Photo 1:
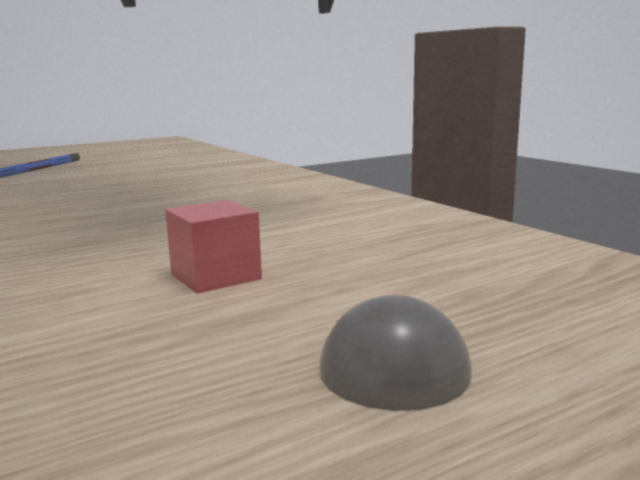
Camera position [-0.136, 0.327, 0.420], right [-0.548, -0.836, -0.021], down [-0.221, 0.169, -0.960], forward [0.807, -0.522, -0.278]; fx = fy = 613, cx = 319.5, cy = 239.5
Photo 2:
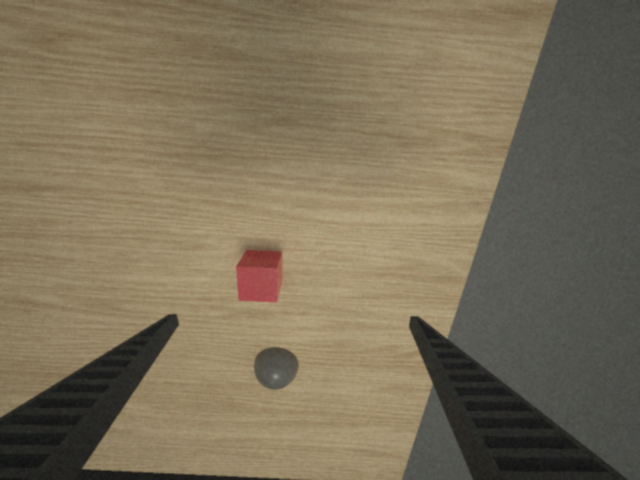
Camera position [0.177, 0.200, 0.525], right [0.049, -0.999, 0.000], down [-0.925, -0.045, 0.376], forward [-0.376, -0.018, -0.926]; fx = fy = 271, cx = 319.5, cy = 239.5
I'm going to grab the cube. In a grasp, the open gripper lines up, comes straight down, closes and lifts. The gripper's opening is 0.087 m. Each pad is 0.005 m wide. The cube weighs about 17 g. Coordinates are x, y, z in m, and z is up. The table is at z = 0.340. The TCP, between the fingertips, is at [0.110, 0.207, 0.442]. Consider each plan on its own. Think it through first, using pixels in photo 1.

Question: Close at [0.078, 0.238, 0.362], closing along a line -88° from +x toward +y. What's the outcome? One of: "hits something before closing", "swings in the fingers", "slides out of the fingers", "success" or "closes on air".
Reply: Open fingertips: [97, 241] and [306, 204]
Their height above the table: 0.022 m
Way in: clear.
The fingers overlap it by 0.004 m from their tips.
Width at the pads: 0.026 m
Once gripped, the pads press on it head-on.
Weight: about 17 g
Center of mass: [213, 244], 0.000 m horizontally from the middle of where it's gripped
The pads can hold that.
Answer: success

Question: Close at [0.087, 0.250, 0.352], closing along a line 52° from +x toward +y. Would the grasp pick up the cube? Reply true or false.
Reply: Open fingertips: [68, 246] and [286, 247]
Their height above the table: 0.012 m
Way in: clear.
The fingers overlap it by 0.015 m from their tips.
Width at the pads: 0.035 m
Once gripped, the pads press on it about 10° from head-on.
Weight: about 17 g
Center of mass: [213, 244], 0.000 m horizontally from the middle of where it's gripped
The pads can hold that.
Answer: true
